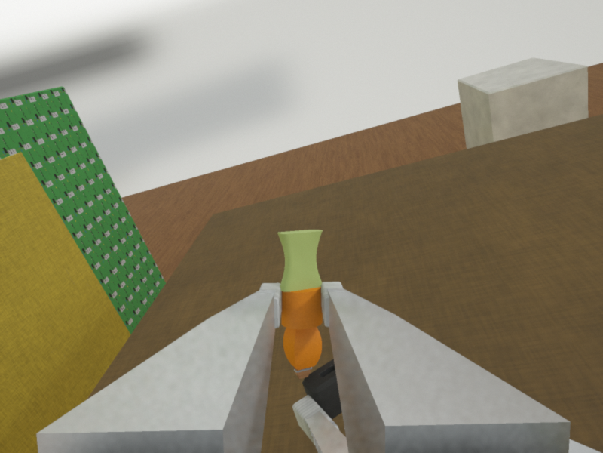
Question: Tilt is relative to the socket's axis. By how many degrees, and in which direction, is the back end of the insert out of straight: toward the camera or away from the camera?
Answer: 6°, away from the camera
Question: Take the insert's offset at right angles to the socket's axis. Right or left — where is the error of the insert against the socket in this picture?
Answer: Left
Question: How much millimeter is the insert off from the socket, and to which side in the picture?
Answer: 11 mm to the left
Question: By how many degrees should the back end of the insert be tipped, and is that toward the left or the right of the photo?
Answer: 18°, toward the left.
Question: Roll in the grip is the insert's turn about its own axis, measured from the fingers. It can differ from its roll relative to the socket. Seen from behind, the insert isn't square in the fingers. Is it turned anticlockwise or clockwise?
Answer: anticlockwise
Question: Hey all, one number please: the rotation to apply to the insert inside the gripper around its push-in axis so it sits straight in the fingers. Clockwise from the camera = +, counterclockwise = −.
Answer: 27°
